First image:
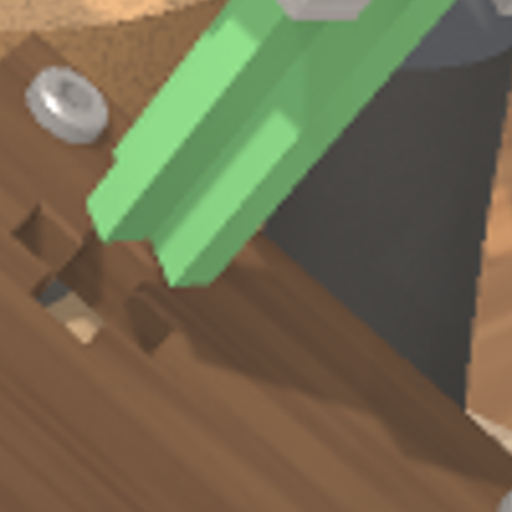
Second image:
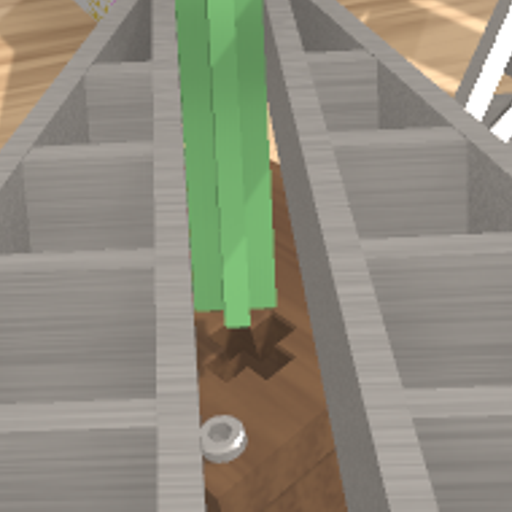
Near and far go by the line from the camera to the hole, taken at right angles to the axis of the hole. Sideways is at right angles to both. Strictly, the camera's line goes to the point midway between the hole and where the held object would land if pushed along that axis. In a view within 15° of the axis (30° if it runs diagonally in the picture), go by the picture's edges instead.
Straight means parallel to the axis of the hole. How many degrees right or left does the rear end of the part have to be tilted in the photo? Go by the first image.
2° right.
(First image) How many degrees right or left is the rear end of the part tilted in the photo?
2° left.
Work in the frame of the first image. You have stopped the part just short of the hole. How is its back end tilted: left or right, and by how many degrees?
Left, 2°
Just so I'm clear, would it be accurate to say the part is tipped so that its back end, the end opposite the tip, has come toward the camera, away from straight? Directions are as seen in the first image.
Yes
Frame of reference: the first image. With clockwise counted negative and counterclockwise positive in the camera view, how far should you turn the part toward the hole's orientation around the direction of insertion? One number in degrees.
+34°
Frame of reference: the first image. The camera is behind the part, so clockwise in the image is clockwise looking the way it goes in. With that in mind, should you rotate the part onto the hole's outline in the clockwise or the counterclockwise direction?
Rotate it in the counterclockwise direction.
